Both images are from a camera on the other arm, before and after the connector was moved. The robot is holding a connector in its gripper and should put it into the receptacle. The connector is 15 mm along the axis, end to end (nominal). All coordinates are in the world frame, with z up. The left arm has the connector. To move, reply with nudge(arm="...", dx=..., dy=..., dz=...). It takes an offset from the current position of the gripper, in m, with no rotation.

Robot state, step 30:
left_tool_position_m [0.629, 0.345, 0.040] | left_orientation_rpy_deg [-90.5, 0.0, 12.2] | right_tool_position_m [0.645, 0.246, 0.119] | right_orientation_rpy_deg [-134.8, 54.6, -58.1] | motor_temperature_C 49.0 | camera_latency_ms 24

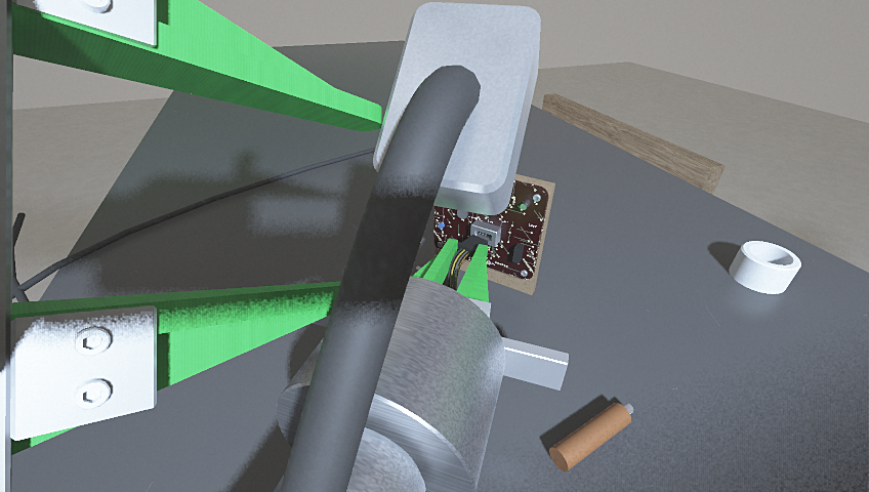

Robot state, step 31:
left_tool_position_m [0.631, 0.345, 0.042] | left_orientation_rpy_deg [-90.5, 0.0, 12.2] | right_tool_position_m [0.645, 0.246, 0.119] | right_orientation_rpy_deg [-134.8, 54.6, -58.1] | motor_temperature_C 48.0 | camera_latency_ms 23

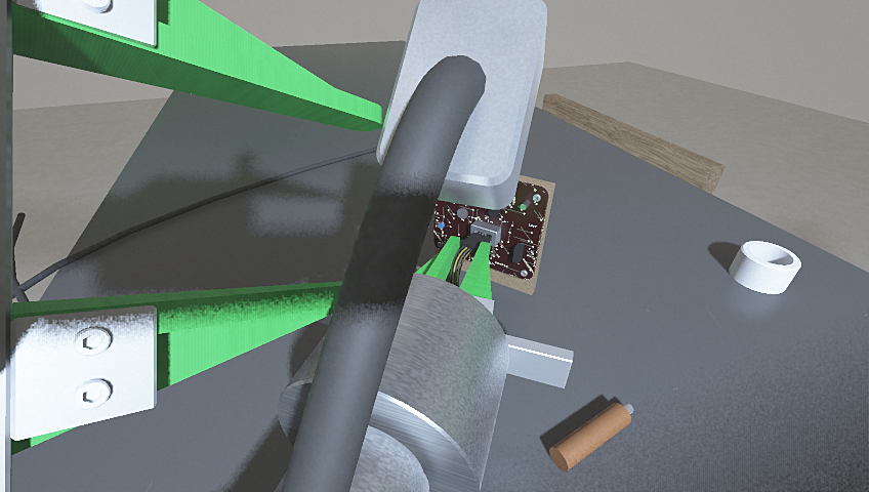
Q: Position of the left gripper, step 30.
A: [0.629, 0.345, 0.040]
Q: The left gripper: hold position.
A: nudge(arm="left", dx=0.000, dy=0.000, dz=0.000)
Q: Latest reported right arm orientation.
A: [-134.8, 54.6, -58.1]
